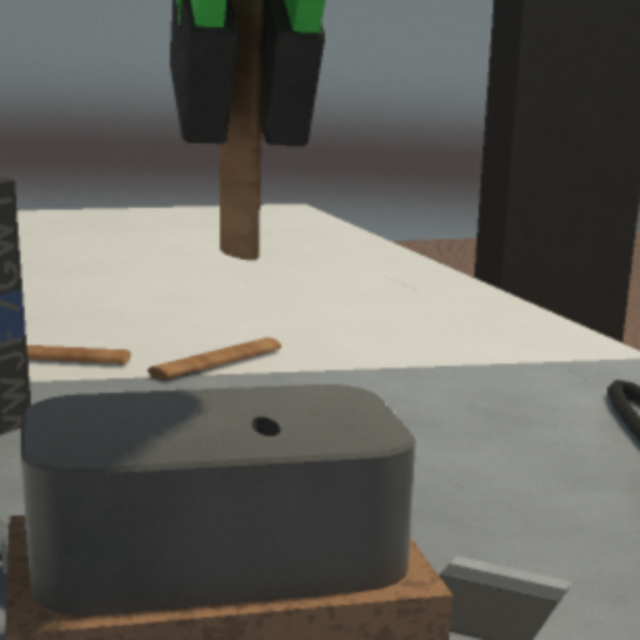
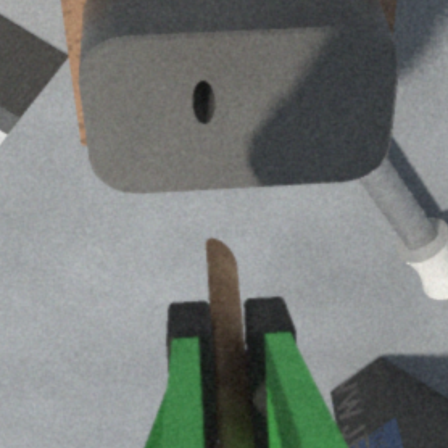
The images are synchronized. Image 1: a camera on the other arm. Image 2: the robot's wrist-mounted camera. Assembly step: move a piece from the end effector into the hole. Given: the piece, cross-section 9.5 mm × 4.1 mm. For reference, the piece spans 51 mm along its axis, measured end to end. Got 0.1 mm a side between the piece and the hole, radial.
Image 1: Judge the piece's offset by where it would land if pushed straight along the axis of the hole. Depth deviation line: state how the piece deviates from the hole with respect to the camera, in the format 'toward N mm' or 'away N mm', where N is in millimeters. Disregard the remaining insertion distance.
away 16.6 mm

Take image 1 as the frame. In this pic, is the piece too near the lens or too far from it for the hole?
Too far

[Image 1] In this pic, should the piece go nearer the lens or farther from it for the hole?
Nearer

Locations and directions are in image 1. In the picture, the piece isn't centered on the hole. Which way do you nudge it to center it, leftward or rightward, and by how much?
Rightward, 4.2 mm
